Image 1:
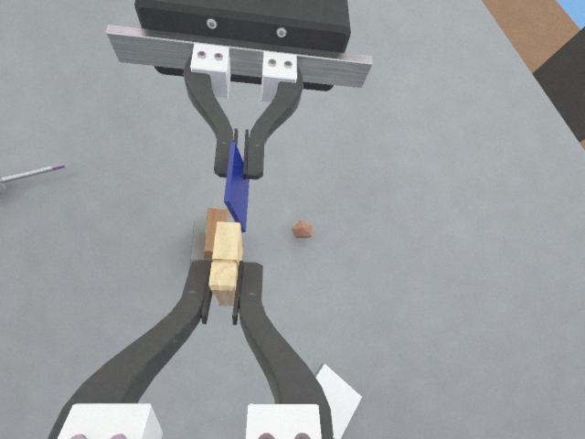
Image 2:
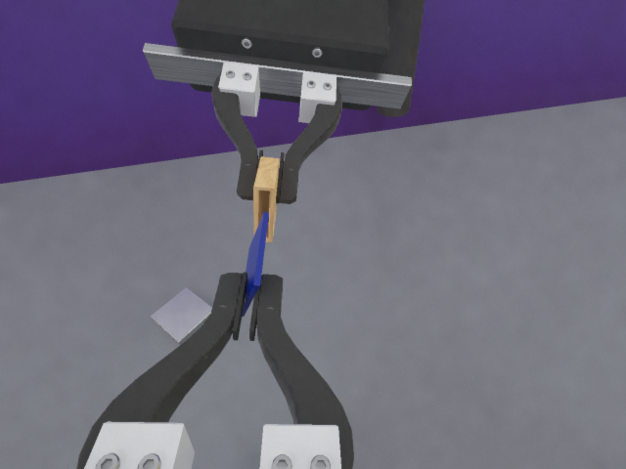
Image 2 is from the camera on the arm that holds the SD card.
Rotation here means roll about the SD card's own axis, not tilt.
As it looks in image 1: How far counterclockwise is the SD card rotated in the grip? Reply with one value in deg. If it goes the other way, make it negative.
+16

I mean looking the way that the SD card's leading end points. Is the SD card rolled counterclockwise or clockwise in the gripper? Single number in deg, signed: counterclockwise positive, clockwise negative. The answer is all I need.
-16

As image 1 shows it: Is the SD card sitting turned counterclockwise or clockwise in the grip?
counterclockwise

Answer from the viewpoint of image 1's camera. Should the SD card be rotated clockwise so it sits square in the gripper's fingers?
yes

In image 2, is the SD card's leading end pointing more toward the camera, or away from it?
away
